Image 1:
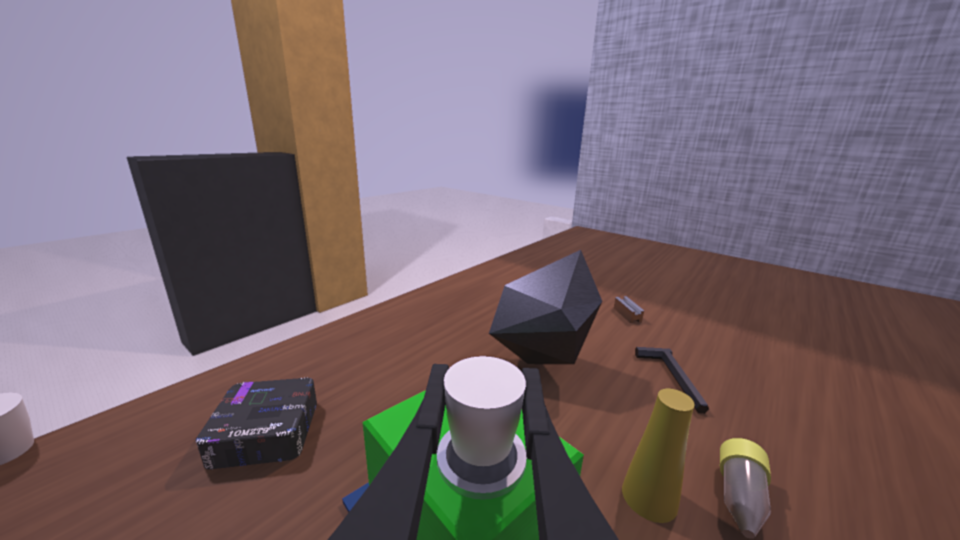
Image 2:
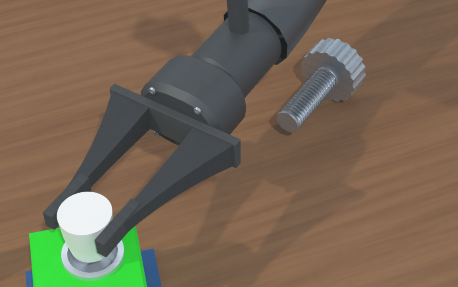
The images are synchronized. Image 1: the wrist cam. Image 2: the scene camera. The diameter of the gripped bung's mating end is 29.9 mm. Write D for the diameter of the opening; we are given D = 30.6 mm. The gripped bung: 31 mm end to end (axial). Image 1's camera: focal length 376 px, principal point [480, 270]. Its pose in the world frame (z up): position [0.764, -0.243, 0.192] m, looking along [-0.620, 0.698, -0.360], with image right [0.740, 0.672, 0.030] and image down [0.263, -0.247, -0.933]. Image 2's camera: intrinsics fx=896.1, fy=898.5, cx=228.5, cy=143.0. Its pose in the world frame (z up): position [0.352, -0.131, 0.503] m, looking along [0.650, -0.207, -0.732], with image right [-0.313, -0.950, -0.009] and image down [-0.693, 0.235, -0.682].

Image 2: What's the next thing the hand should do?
It's lined up and straight, so push it straight in.

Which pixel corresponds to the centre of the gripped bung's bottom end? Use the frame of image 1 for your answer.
[482, 441]

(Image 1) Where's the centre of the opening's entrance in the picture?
[481, 452]

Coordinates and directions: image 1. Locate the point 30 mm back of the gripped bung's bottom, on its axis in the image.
[484, 382]

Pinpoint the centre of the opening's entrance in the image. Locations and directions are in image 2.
[92, 251]

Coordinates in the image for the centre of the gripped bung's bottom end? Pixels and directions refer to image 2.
[91, 245]

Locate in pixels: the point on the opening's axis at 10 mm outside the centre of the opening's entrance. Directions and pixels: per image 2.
[90, 241]

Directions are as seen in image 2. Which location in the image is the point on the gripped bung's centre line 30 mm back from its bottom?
[84, 214]

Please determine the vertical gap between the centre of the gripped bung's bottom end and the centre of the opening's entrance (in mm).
6.2 mm

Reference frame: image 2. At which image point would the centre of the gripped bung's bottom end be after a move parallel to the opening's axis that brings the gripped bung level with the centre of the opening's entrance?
[92, 251]

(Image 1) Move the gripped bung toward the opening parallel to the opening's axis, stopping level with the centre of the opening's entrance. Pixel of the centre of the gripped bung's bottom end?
[481, 452]
